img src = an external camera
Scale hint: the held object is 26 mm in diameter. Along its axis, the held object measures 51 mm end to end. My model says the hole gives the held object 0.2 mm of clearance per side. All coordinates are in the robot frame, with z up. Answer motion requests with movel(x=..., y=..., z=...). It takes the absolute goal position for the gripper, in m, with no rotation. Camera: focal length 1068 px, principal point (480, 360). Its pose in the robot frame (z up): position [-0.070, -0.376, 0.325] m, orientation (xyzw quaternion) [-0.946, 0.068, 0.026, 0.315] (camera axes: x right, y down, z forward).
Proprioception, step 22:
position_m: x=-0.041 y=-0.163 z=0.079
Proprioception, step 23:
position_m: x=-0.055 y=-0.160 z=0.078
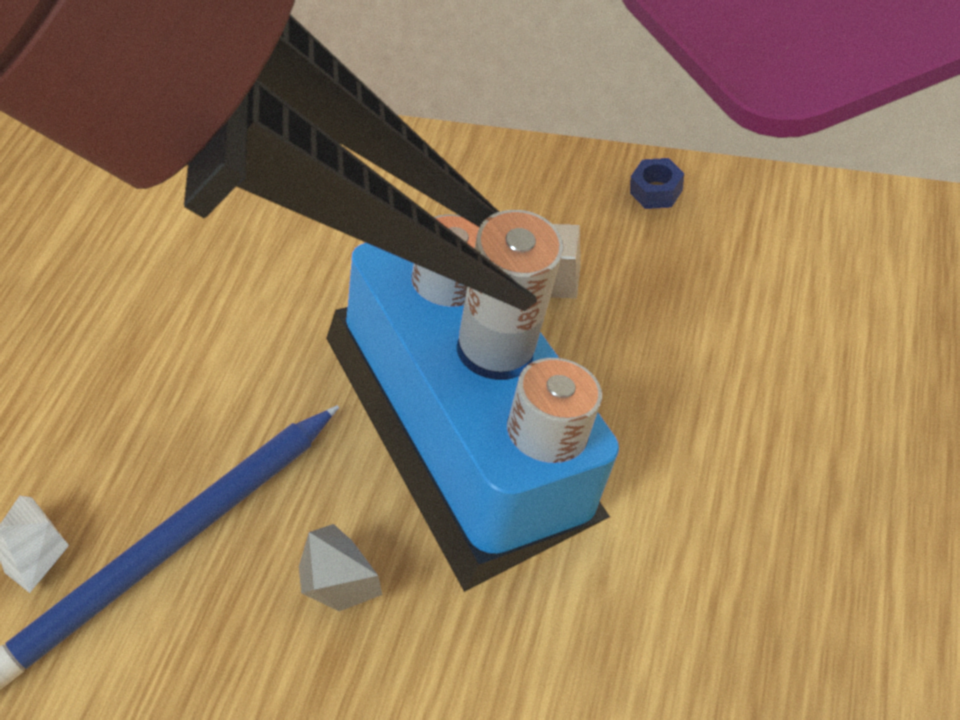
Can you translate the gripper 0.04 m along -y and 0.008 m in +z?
movel(x=-0.055, y=-0.200, z=0.086)
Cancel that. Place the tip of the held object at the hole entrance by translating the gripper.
movel(x=-0.056, y=-0.160, z=0.072)
